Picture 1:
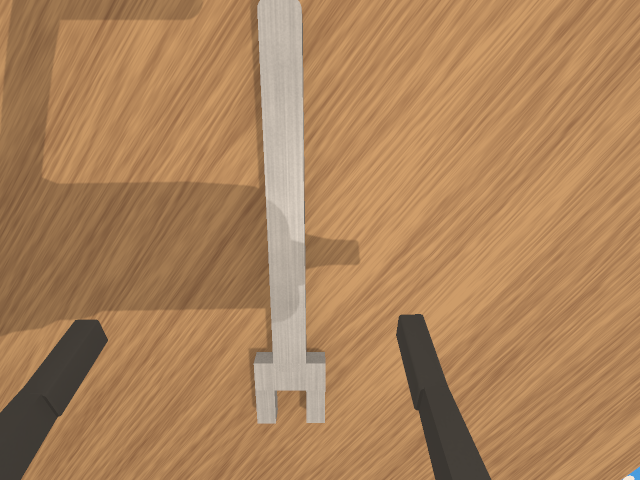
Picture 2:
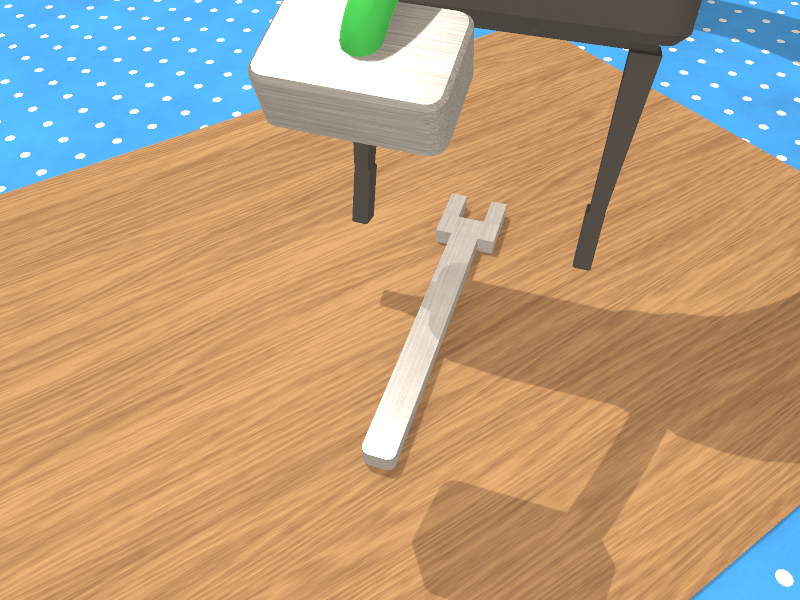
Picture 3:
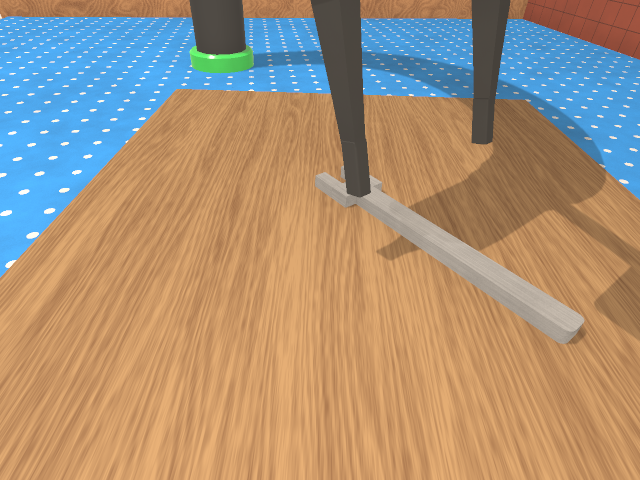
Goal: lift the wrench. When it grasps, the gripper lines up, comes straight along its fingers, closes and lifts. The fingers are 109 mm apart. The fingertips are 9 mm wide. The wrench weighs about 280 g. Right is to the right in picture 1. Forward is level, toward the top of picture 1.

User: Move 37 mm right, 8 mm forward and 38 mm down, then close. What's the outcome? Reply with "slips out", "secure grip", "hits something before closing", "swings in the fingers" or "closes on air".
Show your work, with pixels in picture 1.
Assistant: Open fingertips: [226, 269] and [460, 266]
Their height above the table: 7 mm
Way in: clear.
The fingers overlap it by 4 mm from their tips.
Width at the pads: 16 mm
Once gripped, the pads press on it head-on.
Weight: about 280 g
Center of mass: [287, 264]
The pads can hold that.
Answer: secure grip

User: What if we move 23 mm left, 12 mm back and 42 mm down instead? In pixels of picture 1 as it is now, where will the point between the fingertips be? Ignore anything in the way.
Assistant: [221, 302]

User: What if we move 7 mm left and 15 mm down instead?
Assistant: [240, 308]

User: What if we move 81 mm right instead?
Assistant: [466, 326]

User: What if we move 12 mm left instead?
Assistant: [219, 327]
